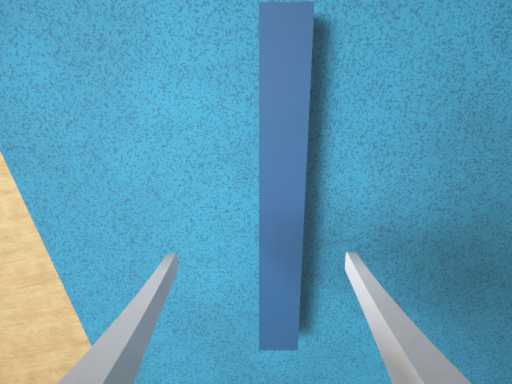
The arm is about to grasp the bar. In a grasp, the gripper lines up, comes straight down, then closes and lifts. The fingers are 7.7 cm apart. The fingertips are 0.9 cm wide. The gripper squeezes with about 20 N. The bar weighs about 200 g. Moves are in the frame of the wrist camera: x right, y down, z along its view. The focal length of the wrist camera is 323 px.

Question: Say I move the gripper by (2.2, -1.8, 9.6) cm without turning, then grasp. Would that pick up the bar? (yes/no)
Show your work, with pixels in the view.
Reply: Open fingertips: (237, 209) and (339, 209)
Their height above the table: 1.0 cm
Way in: clear.
The fingers overlap it by 1.8 cm from their tips.
Width at the pads: 3.1 cm
Once gripped, the pads press on it head-on.
Weight: about 200 g
Center of mass: (280, 200), 0.9 cm horizontally from the middle of where it's gripped
The pads can hold that.
Answer: yes

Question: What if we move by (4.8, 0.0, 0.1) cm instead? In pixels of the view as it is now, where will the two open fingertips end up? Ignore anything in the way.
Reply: (280, 260) and (448, 259)

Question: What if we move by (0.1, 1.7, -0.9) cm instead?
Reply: (174, 304) and (352, 303)

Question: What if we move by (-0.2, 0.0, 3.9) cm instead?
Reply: (191, 246) and (324, 245)
